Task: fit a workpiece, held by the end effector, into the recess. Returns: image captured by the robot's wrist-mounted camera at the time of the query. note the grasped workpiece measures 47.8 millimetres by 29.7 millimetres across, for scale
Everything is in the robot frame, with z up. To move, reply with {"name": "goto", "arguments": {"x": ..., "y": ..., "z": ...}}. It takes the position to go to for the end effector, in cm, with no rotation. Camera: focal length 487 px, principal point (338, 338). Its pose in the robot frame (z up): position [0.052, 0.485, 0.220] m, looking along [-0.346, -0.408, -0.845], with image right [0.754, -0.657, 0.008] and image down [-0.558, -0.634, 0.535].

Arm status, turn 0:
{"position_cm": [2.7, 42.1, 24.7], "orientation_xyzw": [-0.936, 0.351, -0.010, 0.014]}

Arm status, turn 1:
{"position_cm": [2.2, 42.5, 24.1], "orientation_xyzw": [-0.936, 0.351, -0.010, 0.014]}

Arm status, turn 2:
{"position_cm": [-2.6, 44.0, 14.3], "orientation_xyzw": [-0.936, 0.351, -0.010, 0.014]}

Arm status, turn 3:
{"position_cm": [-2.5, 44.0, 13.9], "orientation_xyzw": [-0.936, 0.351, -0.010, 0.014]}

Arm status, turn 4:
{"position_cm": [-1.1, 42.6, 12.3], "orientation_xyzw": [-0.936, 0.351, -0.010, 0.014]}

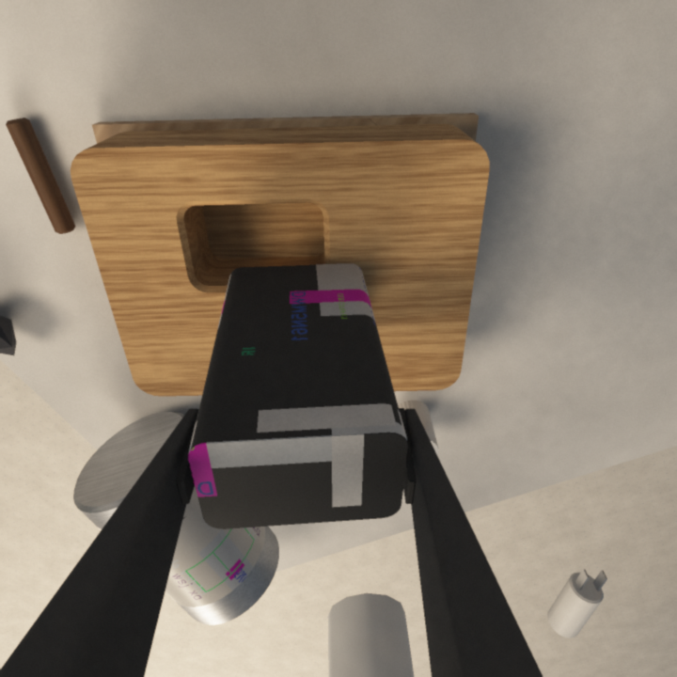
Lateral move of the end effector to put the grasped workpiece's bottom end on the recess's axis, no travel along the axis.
{"name": "goto", "arguments": {"x": -0.9, "y": 45.0, "z": 12.3}}
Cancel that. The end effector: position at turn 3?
[-2.5, 44.0, 13.9]
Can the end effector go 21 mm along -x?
{"name": "goto", "arguments": {"x": -3.2, "y": 42.6, "z": 12.3}}
